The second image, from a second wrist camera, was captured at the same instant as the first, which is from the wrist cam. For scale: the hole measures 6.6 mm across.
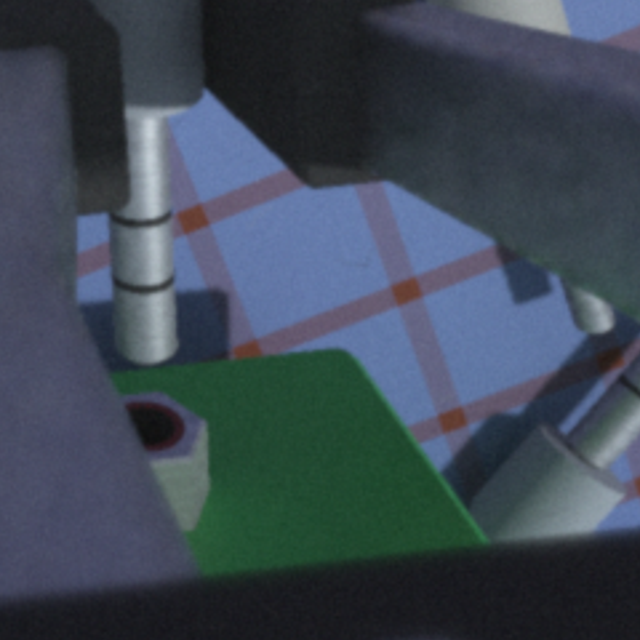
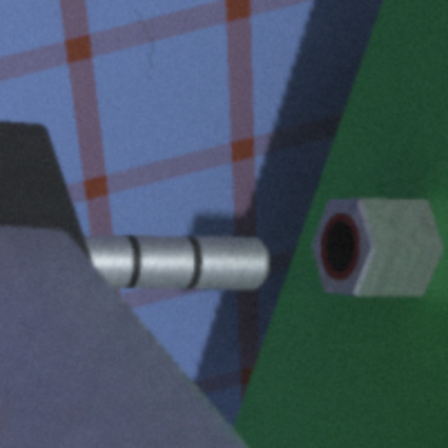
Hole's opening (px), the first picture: (144, 426)

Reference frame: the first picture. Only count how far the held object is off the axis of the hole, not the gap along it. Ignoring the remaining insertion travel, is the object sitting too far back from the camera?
No.

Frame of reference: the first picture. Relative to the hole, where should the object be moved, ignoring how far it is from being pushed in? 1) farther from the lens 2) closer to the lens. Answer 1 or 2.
1
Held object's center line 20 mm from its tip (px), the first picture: (138, 181)
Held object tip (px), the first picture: (146, 351)
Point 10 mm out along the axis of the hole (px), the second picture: (265, 245)
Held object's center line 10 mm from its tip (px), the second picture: (182, 262)
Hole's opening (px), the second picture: (339, 246)
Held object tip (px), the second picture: (260, 263)
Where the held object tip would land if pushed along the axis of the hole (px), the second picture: (352, 264)
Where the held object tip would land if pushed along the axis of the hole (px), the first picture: (150, 447)

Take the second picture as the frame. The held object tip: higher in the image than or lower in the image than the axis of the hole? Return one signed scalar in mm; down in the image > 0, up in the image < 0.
+2.1

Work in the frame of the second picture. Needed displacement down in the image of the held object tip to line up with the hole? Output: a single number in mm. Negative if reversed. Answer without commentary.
-2.1
